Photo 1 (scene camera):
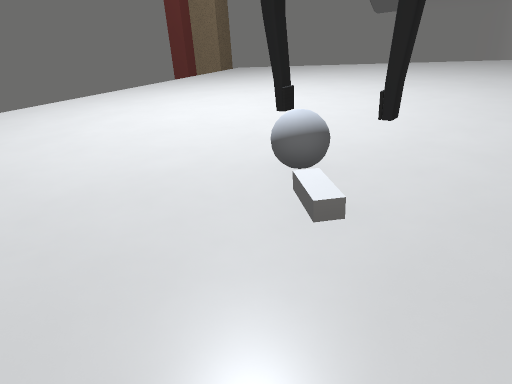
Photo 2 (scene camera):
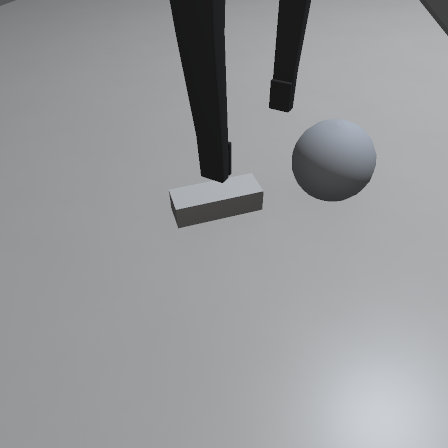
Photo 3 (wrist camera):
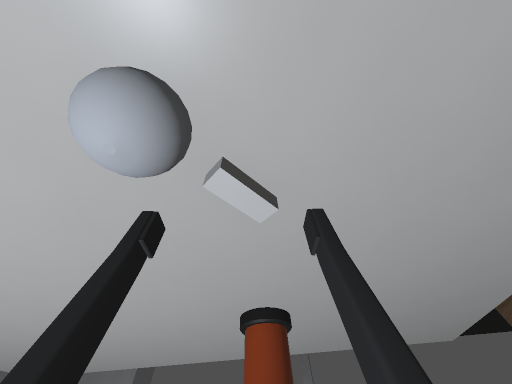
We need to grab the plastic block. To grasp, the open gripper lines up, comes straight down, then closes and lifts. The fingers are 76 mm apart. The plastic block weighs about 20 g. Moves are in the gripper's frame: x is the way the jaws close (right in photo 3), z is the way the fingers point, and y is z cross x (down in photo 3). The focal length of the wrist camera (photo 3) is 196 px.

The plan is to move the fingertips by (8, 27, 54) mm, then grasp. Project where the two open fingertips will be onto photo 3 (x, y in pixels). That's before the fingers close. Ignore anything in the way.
(204, 195) and (294, 194)

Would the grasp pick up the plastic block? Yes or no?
Yes

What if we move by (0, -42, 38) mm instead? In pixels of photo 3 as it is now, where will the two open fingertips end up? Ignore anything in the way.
(164, 117) and (301, 116)

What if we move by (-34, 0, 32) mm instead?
(127, 185) and (242, 183)

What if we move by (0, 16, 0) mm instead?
(170, 238) and (300, 236)

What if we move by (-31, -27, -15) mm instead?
(47, 200) and (244, 198)

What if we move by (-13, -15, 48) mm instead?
(162, 152) and (274, 151)

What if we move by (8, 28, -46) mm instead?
(161, 342) and (335, 337)
